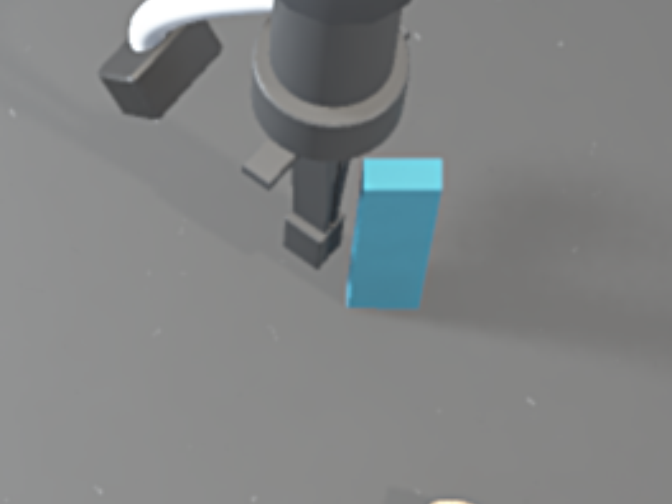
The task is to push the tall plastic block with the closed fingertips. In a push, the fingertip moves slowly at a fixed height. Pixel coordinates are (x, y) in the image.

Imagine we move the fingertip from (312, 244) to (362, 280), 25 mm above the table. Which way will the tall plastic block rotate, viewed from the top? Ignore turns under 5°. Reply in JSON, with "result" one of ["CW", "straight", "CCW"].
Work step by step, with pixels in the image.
In the image, it goes mostly right.
The center of mass is at (392, 237). Projected to the push's height, it's at (387, 266).
The push's line passes below the center of mass.
Pushing right, below the center of mass, turns it counterclockwise.
Answer: {"result": "CCW"}
